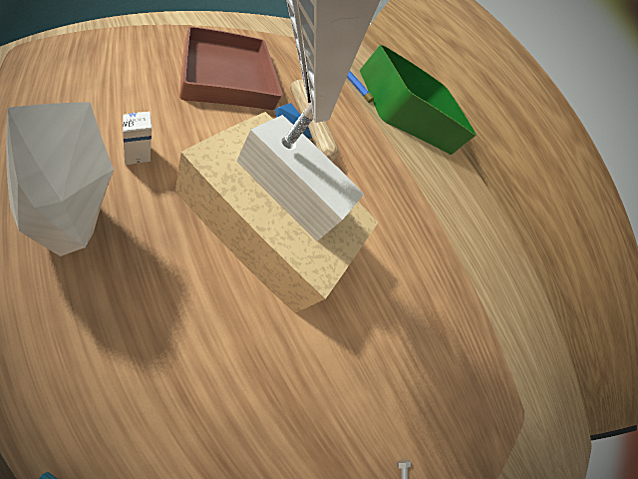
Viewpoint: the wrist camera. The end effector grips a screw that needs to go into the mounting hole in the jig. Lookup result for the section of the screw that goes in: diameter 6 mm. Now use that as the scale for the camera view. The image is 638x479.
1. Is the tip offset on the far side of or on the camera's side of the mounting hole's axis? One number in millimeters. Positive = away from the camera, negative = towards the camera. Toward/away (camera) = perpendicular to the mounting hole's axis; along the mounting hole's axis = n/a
-5
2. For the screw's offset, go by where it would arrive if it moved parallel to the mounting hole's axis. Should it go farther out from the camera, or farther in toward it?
Farther out from the camera, 5 mm.
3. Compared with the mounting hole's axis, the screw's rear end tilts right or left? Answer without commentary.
right
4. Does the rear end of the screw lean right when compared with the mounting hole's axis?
yes
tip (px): (290, 139)
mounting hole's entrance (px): (288, 142)
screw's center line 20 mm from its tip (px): (310, 113)
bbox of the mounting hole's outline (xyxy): [283, 138, 294, 147]
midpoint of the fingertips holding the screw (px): (317, 108)
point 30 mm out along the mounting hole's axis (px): (315, 102)
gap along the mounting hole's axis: 6 mm
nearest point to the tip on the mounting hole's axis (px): (293, 135)
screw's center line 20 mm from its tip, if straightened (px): (308, 111)
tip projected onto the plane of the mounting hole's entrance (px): (285, 147)
